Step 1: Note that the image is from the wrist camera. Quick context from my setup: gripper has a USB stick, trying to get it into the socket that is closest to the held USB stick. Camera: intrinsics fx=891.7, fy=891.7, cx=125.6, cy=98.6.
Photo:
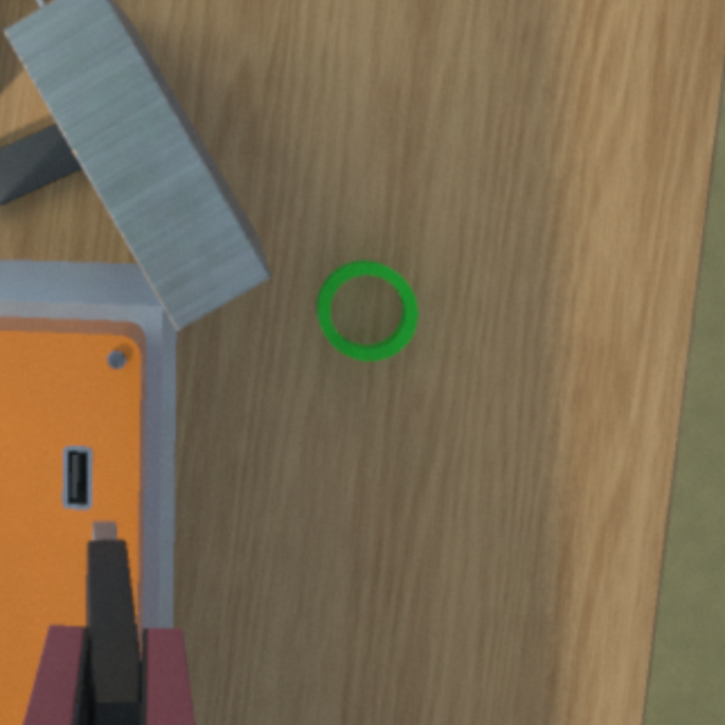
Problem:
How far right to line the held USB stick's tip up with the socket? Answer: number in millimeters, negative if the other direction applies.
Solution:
-10.3

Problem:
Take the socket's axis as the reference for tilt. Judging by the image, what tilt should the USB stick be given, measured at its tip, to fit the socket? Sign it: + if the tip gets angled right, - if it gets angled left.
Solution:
9°

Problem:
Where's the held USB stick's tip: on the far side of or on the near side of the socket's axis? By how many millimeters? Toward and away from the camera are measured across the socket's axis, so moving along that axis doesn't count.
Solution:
4.0 mm to the near side

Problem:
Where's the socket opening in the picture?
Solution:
(77, 477)

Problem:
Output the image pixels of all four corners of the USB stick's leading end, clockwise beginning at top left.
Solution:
(92, 520), (116, 520), (115, 584), (91, 584)

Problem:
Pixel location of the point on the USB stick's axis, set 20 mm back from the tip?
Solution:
(107, 612)

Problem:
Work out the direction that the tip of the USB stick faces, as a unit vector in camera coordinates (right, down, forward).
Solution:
[-0.06, 0.01, 1.00]

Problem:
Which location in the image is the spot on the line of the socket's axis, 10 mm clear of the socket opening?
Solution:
(70, 495)

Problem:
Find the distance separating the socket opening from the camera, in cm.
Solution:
22.3 cm

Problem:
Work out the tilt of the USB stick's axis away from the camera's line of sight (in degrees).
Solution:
26

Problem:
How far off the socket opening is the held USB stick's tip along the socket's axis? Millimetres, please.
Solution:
36.0 mm

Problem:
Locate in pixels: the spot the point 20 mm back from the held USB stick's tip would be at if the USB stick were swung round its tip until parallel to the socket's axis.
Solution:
(87, 609)

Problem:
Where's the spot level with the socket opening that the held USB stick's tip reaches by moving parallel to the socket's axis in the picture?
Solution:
(125, 478)
